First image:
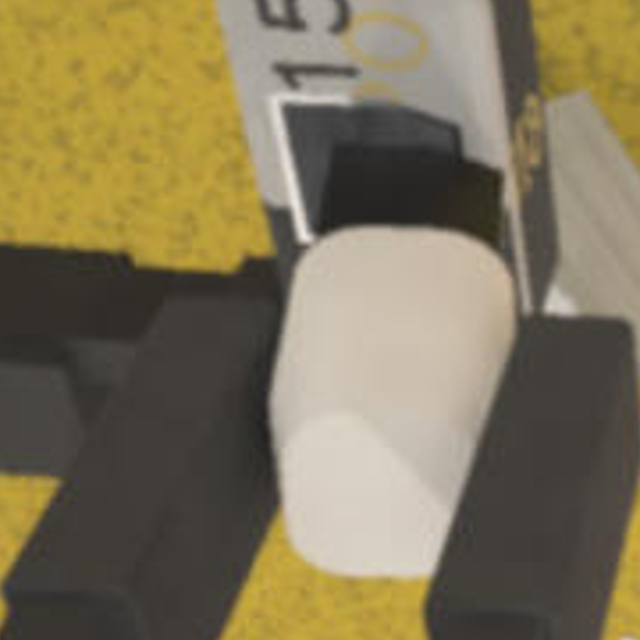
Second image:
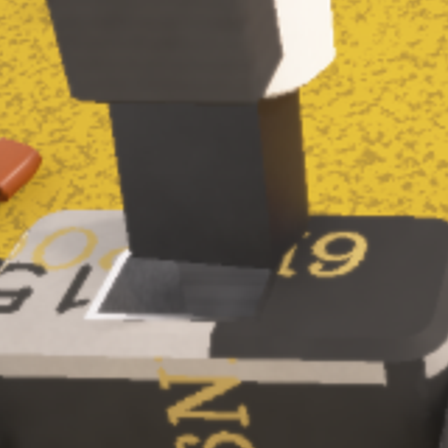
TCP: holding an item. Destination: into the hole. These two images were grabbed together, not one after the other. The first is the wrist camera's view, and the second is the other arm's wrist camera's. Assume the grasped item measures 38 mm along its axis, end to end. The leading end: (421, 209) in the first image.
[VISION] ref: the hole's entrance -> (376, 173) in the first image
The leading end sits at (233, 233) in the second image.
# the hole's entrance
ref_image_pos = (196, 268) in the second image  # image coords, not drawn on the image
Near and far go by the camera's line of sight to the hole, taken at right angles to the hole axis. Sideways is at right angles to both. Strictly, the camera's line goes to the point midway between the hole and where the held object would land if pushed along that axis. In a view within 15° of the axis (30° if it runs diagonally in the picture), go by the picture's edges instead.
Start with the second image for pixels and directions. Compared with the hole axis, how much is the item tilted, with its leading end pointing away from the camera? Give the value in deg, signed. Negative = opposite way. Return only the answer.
-9
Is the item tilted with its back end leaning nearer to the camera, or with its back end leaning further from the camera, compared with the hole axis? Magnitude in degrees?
9° further
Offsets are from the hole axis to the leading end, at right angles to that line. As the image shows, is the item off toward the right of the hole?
Yes
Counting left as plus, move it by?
4.0 mm
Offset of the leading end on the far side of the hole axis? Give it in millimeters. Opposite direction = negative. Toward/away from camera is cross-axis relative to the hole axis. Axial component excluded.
2.7
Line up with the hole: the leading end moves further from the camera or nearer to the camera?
Nearer
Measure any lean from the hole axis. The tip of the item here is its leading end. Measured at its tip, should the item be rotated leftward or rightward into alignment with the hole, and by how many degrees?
Rightward, 4°
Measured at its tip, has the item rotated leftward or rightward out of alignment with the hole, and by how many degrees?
Leftward, 4°
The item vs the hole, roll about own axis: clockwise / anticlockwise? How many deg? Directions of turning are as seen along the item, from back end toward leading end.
7° clockwise
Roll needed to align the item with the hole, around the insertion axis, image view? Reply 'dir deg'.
ccw 7
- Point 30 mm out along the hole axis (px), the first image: (274, 385)
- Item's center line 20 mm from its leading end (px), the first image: (403, 348)
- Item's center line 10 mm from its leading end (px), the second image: (222, 137)
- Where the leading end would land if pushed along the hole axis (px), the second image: (236, 245)
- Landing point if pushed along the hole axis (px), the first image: (424, 200)
